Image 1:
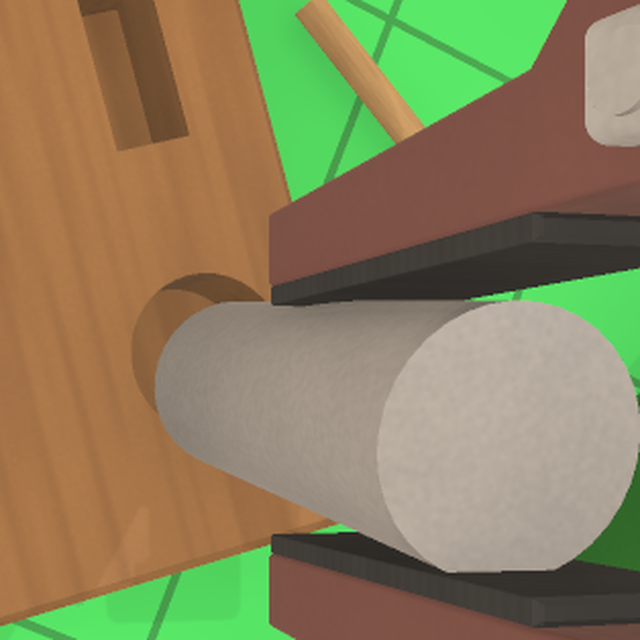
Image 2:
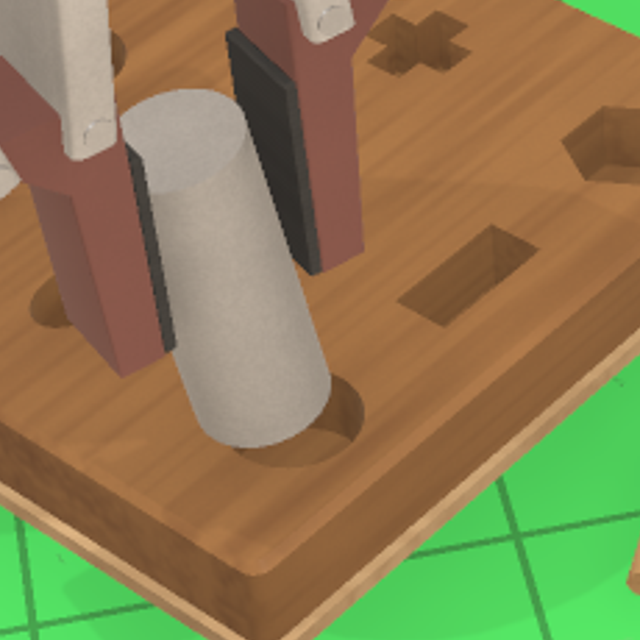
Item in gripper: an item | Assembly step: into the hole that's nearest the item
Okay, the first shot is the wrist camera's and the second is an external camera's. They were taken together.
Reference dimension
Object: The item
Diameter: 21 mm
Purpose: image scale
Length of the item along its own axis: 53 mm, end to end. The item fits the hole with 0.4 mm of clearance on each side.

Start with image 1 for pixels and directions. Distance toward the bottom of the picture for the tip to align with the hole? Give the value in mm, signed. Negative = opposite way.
-4.7
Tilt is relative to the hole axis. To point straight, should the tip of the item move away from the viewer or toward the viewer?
toward
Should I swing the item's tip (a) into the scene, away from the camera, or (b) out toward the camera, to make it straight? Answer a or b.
b
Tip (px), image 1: [234, 384]
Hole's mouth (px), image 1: [209, 353]
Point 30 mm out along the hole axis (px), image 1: [319, 323]
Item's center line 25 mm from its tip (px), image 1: [328, 405]
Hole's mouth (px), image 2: [293, 417]
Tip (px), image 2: [262, 394]
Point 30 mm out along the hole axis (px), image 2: [276, 268]
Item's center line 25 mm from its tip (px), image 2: [222, 279]
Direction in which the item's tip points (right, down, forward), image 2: [0.19, 0.73, 0.65]
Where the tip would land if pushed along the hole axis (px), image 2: [267, 431]
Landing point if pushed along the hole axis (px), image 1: [211, 389]
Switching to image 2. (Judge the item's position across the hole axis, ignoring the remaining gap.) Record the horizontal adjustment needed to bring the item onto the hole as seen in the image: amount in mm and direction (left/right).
4.1 mm right
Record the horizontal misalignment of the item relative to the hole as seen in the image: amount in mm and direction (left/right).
4.1 mm left
